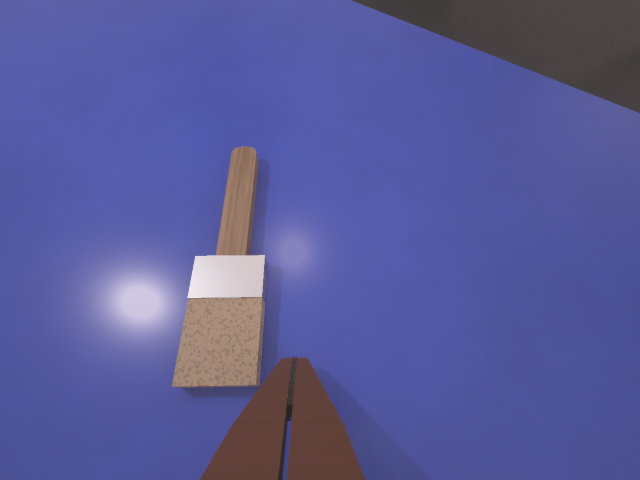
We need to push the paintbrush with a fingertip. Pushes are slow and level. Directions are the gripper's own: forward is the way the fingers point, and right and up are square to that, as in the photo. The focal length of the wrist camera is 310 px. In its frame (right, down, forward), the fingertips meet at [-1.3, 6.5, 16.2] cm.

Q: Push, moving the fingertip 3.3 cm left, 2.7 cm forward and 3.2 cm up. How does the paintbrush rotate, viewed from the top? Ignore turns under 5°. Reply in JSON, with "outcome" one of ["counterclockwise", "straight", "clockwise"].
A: {"outcome": "clockwise"}
